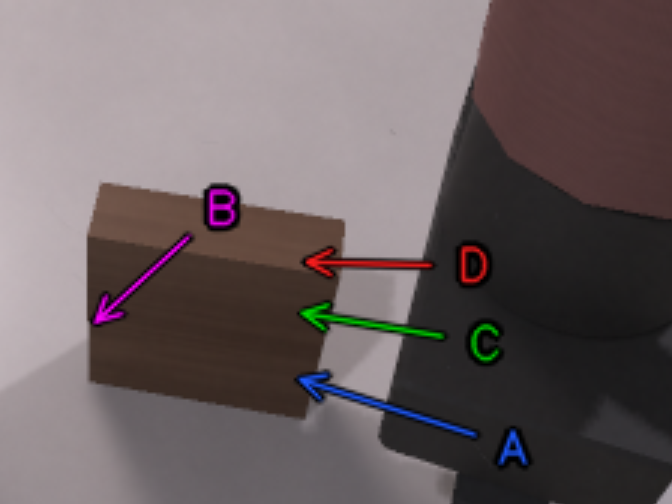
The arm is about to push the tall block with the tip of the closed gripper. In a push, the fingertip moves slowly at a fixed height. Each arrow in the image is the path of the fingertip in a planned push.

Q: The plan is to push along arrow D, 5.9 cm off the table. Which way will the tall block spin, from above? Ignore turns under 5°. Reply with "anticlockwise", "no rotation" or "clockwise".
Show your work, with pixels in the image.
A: The push goes from [430, 265] to [307, 262].
In the image, it goes mostly left.
The center of mass is at [207, 306]. Projected to the push's height, it's at [213, 259].
The push's line passes through the center of mass.
Pushing left, through the center of mass, slides it with almost no turn.
Answer: no rotation
